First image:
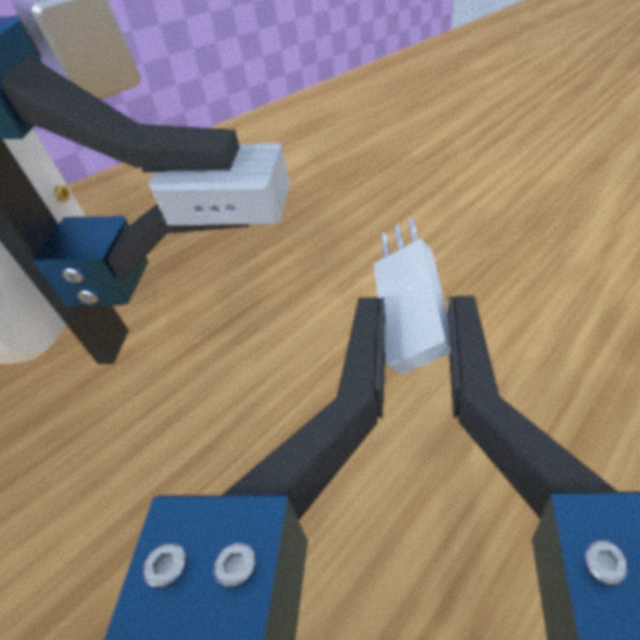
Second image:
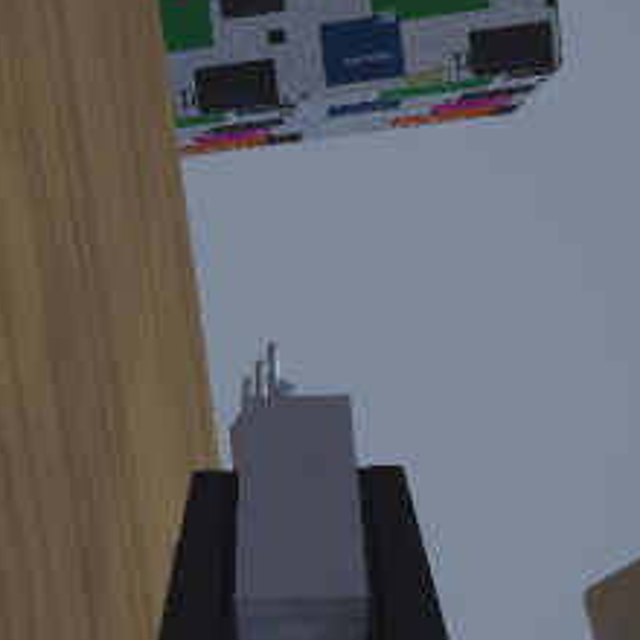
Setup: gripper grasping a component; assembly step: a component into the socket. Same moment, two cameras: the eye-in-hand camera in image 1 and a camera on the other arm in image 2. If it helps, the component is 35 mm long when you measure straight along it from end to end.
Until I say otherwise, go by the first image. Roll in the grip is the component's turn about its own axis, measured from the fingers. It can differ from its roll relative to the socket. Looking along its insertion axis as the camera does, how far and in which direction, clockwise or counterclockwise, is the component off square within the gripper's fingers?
It's 29° counterclockwise off square in the fingers.
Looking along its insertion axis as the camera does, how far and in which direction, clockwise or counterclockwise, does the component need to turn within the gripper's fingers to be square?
It needs to turn 29° clockwise in the fingers.
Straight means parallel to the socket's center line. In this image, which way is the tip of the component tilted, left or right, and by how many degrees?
Left, 8 degrees
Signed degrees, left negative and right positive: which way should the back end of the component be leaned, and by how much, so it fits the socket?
-8°
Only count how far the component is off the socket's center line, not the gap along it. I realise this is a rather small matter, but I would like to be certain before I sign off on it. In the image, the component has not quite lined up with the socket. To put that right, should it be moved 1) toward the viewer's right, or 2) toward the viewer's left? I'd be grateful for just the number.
2
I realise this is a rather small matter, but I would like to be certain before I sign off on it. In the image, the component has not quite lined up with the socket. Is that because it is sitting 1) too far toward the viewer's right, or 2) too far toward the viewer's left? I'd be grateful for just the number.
1
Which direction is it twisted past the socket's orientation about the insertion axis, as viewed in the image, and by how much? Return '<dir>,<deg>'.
counterclockwise,30
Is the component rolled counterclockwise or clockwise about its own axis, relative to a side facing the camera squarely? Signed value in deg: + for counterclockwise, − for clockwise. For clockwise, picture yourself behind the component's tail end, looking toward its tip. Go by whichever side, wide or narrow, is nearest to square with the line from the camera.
+23
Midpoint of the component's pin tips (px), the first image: (397,227)
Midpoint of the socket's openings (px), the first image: (214,209)
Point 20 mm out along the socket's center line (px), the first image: (187,275)
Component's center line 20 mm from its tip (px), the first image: (409,295)
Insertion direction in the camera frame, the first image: [0.00, -0.73, 0.69]
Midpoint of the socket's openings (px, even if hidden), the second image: (295,590)
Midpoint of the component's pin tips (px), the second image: (260,362)
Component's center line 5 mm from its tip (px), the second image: (261,386)
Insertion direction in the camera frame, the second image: [-0.02, -0.72, -0.69]
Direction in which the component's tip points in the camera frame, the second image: [-0.01, -0.62, -0.79]
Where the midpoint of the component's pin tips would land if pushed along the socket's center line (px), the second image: (259,351)
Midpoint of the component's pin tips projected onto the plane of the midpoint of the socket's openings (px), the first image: (397,221)
